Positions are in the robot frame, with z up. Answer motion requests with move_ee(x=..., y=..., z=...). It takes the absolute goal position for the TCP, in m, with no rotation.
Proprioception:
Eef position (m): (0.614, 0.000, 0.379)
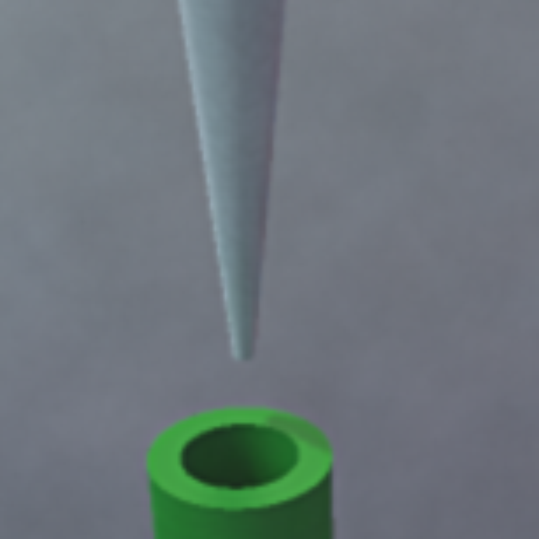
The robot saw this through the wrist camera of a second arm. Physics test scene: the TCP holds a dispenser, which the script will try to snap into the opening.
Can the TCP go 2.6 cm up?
move_ee(x=0.614, y=0.000, z=0.405)
